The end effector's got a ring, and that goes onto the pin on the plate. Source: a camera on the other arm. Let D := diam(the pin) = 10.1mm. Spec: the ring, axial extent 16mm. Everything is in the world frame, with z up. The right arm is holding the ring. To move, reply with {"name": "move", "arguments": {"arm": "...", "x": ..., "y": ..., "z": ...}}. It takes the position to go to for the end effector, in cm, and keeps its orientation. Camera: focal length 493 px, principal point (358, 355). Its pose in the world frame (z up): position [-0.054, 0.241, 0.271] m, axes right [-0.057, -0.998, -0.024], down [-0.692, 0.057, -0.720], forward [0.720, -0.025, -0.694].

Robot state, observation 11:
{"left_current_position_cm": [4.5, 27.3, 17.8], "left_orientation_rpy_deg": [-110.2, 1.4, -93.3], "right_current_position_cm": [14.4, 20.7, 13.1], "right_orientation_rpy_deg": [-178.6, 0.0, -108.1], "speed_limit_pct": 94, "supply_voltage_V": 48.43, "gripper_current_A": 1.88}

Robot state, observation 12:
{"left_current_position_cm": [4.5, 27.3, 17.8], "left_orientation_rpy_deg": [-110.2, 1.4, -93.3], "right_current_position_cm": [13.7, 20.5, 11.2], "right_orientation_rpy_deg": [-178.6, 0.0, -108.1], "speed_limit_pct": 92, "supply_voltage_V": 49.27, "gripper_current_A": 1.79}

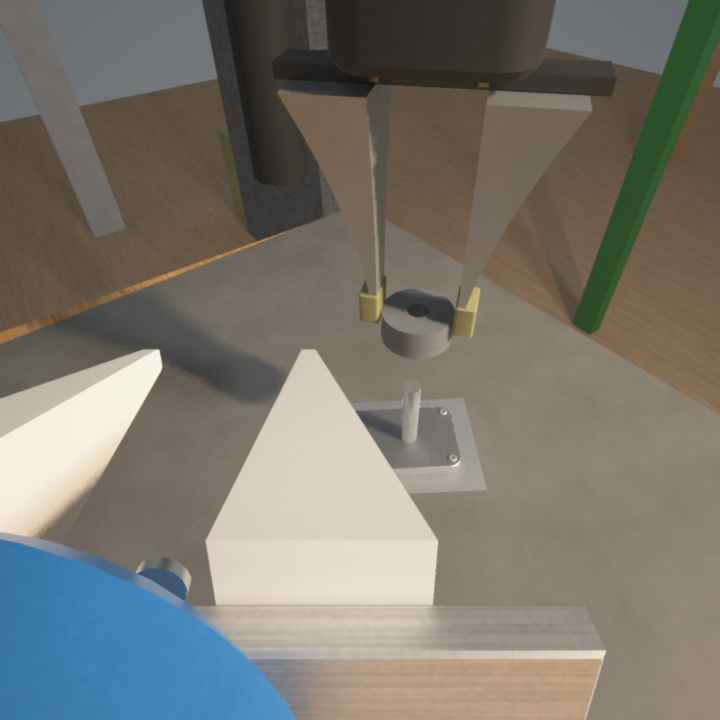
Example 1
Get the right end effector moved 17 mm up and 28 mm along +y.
{"name": "move", "arguments": {"arm": "right", "x": 13.7, "y": 23.3, "z": 12.9}}
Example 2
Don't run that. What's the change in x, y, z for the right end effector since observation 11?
[-0.7, -0.2, -1.9]
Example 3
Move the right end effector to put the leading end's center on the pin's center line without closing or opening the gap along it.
{"name": "move", "arguments": {"arm": "right", "x": 13.7, "y": 20.5, "z": 11.2}}
